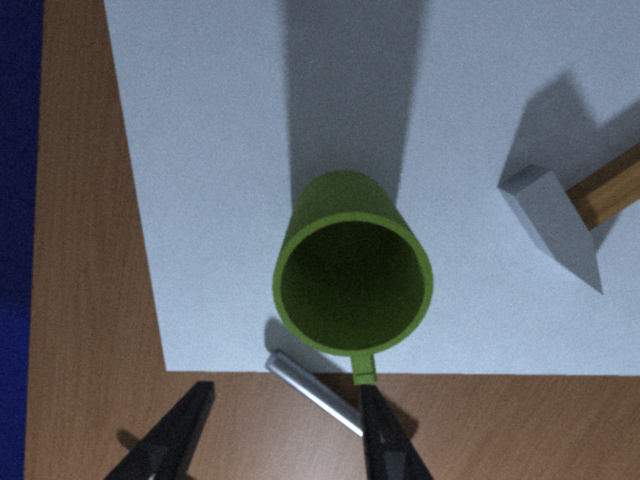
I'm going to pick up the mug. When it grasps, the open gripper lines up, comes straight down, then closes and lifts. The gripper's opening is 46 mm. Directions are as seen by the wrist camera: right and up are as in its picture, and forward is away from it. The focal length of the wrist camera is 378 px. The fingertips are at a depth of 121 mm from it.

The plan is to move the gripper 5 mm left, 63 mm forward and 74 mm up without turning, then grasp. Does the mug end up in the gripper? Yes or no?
No

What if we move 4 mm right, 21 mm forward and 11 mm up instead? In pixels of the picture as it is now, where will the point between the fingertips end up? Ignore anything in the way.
(302, 338)

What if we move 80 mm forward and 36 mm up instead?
(300, 262)
